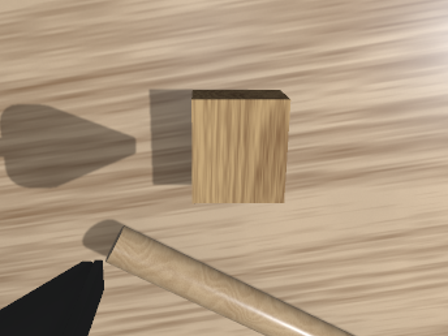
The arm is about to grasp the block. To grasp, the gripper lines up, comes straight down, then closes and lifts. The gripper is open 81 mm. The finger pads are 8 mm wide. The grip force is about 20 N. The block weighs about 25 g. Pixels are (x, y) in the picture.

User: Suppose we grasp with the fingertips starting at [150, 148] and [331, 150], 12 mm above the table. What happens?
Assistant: It's held firmly, and lifts cleanly.
